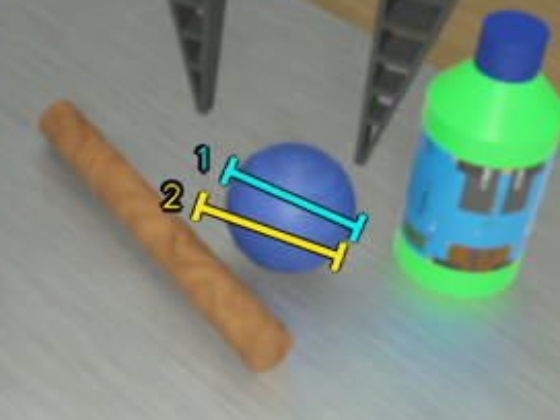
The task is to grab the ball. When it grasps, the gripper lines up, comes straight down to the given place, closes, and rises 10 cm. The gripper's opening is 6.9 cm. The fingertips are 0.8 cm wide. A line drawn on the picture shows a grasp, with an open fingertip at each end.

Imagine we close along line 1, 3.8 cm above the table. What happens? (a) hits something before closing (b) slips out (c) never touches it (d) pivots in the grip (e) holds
e
